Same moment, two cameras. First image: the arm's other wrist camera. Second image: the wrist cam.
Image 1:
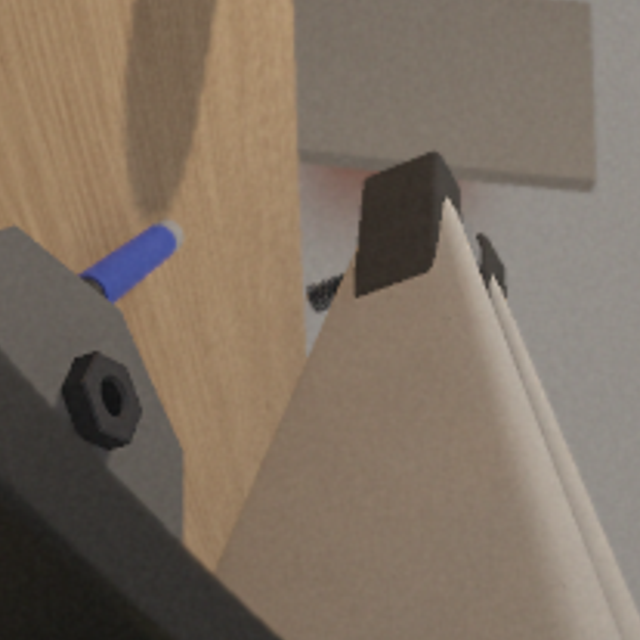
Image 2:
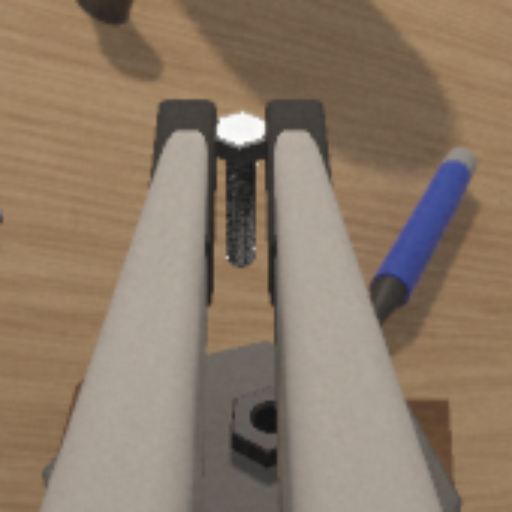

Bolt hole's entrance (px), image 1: (115, 397)
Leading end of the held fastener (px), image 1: (312, 299)
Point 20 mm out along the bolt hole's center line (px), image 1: (233, 358)
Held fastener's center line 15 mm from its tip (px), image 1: (419, 260)
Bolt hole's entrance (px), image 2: (270, 417)
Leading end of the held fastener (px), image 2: (240, 258)
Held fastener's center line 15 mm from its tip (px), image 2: (240, 172)
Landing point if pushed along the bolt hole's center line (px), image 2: (240, 416)
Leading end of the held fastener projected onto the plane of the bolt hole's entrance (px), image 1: (96, 373)
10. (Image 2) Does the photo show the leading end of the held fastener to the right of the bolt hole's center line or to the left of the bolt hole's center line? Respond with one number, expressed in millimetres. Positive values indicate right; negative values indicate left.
-4.7
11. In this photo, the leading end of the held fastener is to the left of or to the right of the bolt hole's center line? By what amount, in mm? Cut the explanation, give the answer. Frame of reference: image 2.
4.7 mm left
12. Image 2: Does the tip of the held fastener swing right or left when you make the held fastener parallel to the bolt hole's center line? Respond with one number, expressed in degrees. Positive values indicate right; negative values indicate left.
0
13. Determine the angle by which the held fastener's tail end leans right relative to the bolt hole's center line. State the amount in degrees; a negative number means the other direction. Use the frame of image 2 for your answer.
0
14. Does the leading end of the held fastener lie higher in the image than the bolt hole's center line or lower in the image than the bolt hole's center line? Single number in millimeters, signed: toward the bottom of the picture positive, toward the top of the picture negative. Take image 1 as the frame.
-3.9
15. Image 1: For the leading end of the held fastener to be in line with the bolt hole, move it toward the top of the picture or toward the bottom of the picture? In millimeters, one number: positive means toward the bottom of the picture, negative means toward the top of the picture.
3.9
